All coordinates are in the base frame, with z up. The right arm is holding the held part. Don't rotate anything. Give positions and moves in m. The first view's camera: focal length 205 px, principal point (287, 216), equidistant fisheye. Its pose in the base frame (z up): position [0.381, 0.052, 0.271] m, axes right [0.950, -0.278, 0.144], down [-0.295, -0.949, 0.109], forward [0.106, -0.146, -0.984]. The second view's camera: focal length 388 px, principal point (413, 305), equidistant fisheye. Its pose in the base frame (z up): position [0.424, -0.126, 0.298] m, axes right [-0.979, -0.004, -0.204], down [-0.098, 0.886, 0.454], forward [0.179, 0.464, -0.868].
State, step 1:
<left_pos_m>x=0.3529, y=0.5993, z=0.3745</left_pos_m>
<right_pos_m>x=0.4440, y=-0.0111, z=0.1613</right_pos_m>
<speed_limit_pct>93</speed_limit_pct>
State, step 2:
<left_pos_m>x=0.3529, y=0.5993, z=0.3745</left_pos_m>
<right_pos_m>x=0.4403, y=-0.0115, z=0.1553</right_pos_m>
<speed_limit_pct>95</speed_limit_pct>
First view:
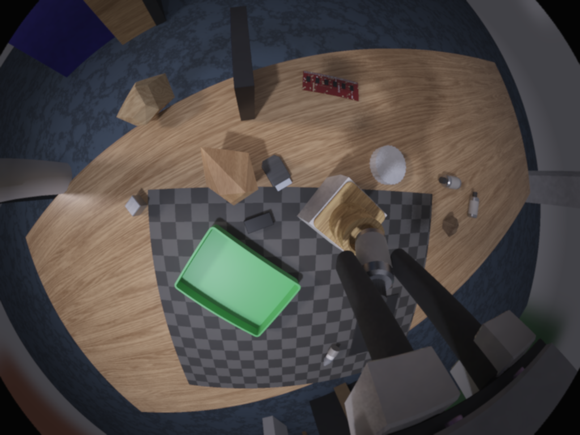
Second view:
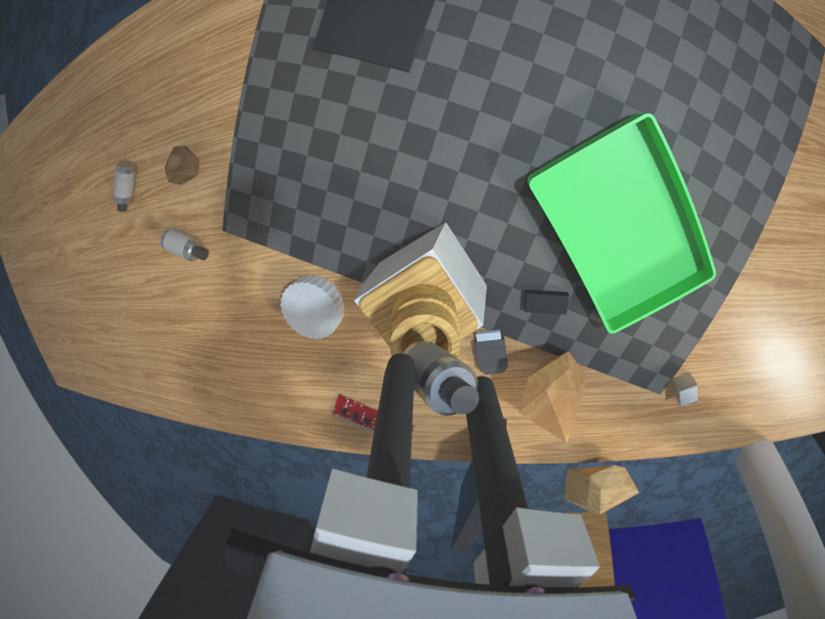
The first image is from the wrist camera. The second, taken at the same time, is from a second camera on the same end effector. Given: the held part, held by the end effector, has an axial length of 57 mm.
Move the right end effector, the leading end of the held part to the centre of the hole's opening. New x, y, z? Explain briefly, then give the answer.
Now at x=0.4403, y=-0.0115, z=0.1553
Move by x=0.0001, y=-0.0030, z=-0.0106
x: 0.4403 + 0.0001 = 0.4404
y: -0.0115 - 0.0030 = -0.0145
z: 0.1553 - 0.0106 = 0.1447
So: x=0.4404, y=-0.0145, z=0.1447
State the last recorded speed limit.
95%
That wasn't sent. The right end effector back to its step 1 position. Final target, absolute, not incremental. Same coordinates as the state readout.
x=0.4440, y=-0.0111, z=0.1613
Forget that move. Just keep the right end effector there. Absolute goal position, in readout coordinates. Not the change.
x=0.4403, y=-0.0115, z=0.1553
